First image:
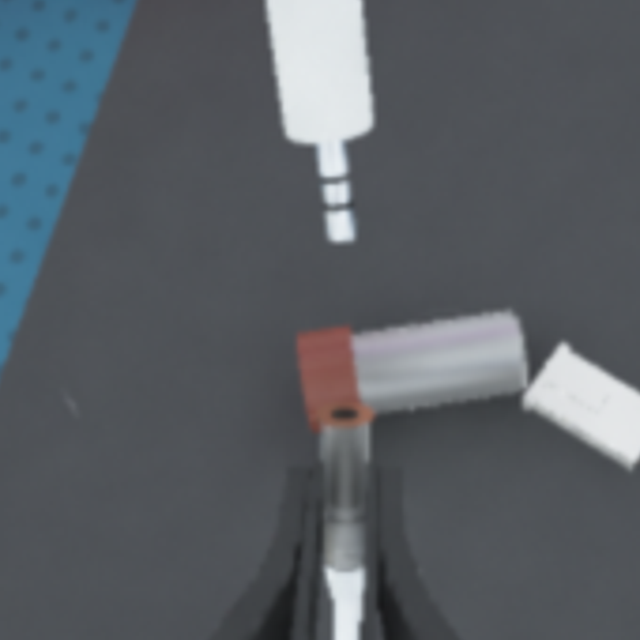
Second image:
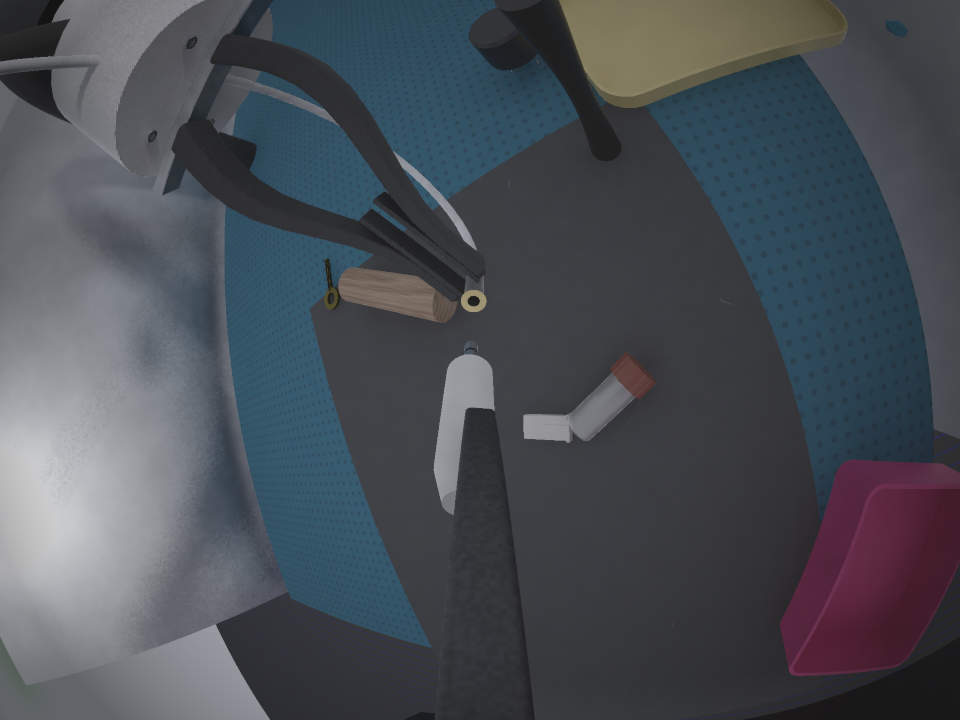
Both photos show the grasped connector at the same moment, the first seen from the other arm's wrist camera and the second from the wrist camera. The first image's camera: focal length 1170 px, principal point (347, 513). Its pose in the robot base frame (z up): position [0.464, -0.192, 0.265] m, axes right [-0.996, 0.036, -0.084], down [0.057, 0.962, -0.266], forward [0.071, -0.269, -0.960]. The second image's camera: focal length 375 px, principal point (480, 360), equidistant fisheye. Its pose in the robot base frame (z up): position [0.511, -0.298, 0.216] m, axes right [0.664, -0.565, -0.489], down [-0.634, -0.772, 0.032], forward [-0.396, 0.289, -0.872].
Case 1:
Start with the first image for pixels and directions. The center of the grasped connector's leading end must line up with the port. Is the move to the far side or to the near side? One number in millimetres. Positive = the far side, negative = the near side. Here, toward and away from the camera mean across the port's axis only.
0.0

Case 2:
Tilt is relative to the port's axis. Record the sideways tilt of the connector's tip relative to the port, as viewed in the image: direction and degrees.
Right, 6°

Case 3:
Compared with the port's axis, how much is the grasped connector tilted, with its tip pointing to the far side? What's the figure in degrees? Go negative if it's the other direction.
4

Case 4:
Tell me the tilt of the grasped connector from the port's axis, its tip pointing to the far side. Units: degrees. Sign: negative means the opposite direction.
4
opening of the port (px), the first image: (344, 414)
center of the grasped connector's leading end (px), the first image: (342, 238)
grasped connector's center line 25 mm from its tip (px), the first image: (317, 31)
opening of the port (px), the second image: (473, 301)
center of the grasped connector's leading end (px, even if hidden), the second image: (471, 345)
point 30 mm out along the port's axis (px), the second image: (470, 358)
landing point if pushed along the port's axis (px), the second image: (473, 301)
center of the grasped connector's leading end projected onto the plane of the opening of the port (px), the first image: (344, 414)

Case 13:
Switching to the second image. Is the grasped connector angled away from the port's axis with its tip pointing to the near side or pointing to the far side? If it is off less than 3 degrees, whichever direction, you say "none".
far side

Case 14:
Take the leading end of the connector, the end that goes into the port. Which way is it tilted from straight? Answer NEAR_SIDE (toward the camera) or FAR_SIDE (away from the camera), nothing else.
FAR_SIDE
